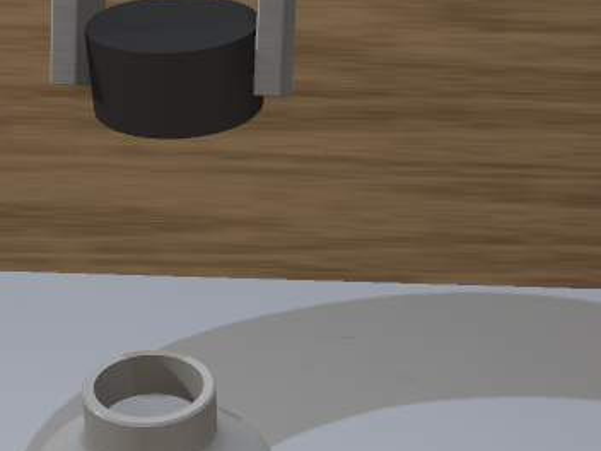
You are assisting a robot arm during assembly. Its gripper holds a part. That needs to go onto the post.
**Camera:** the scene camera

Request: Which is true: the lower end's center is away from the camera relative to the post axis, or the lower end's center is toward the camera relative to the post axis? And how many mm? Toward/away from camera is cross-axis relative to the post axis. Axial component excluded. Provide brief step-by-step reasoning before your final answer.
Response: Lower end at (179, 105), post at (148, 385)
Gap along the axis ≈ 50.2 mm
Pushed straight on, it lands at (188, 331)
Its miss has a component of 51.6 px away from the camera
Scale that way ≈ 2.71 px/mm
Offset = 51.6 / 2.71 = 19.0 mm
Final answer: away, 19.0 mm
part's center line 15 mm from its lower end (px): (172, 27)
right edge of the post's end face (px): (213, 381)
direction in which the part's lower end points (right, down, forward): [0.02, 0.83, 0.55]
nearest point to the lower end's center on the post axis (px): (134, 149)
